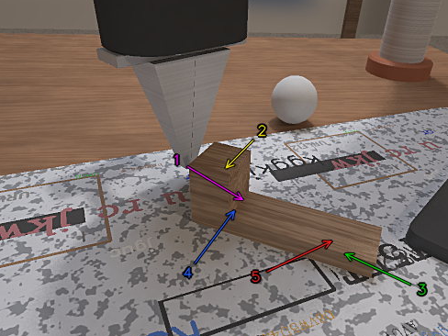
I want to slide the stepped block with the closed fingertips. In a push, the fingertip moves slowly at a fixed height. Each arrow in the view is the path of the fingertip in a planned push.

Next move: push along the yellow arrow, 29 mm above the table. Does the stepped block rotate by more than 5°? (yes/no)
yes
